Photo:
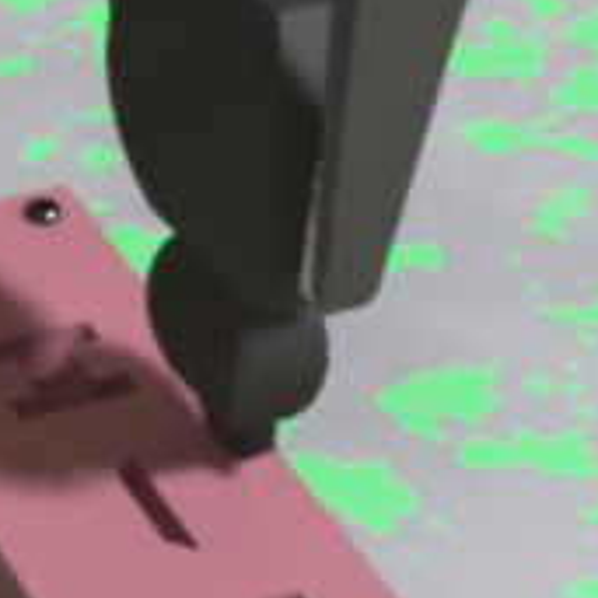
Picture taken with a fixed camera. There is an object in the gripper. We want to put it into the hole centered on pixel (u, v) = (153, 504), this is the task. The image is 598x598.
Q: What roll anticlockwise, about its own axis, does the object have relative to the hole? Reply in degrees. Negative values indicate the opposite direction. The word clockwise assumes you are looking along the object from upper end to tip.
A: 1
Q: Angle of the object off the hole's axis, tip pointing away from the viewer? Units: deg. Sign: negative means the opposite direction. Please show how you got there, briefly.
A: Tip at (227, 446)
50 mm back along its center line: (252, 35)
If it were straight, that would be at (266, 55)
The difference has a component of 21.4 px away from the viewer
At about 5.06 px/mm, that's 21.4 / 5.06 = 4.2 mm
Its upper end leans asin(4.2 / 50) = 5° that way, so its tip points toward the viewer
=> -5
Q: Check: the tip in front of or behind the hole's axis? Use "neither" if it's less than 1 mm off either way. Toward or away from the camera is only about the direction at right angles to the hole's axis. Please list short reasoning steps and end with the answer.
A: Tip at (227, 446), hole at (153, 504)
Gap along the axis ≈ 0.5 mm
Pushed straight in, it lands at (227, 449)
Its miss has a component of 60.7 px away from the viewer
Scale that way ≈ 5.6 px/mm
Offset = 60.7 / 5.6 = 10.8 mm
=> Behind
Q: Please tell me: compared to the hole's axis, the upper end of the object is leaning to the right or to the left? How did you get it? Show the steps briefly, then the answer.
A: Tip at (227, 446)
50 mm back along its center line: (252, 35)
If it were straight, that would be at (266, 55)
The difference has a component of 16.0 px to the left
At about 10.01 px/mm, that's 16.0 / 10.01 = 1.6 mm
Its upper end leans asin(1.6 / 50) = 2° that way, so its tip points to the right
=> Left
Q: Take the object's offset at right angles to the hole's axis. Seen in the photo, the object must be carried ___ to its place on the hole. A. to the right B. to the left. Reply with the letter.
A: B
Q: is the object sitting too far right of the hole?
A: yes
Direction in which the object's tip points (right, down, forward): [0.06, 0.81, 0.58]
